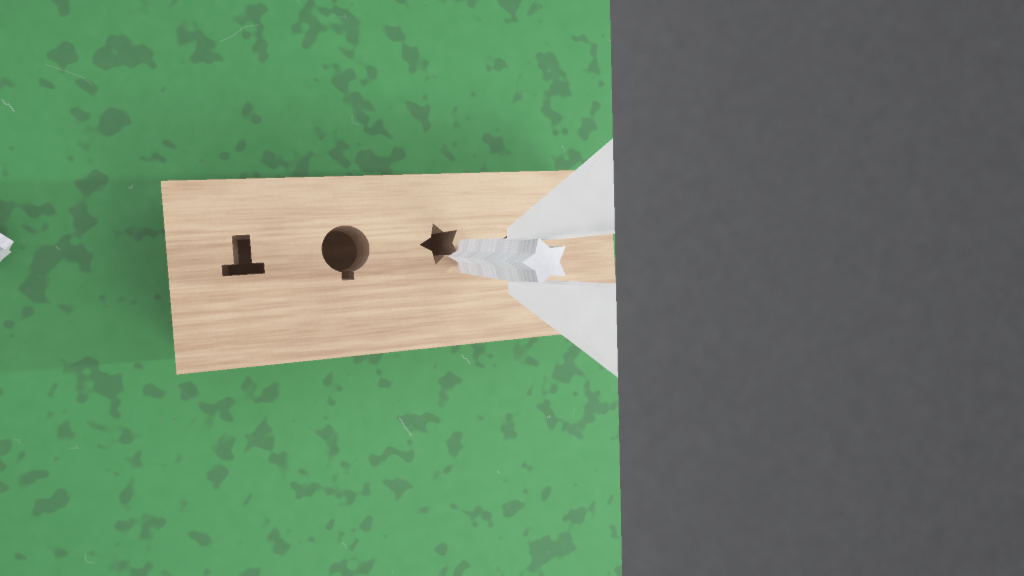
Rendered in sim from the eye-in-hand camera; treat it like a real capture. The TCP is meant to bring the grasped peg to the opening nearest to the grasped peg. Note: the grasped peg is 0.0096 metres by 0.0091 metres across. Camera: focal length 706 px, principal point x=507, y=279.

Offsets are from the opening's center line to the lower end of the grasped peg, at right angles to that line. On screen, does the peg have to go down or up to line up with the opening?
Up
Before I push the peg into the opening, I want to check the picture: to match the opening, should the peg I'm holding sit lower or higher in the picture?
higher
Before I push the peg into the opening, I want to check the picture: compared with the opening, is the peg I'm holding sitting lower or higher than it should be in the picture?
lower
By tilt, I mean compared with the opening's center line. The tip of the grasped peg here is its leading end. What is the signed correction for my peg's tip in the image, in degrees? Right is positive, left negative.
-1.7°
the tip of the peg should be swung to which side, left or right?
left
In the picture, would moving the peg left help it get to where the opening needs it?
Yes
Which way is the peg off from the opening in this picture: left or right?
right
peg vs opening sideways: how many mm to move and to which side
6.6 mm, left
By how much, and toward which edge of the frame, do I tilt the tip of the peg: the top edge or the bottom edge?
1.8° toward the bottom edge
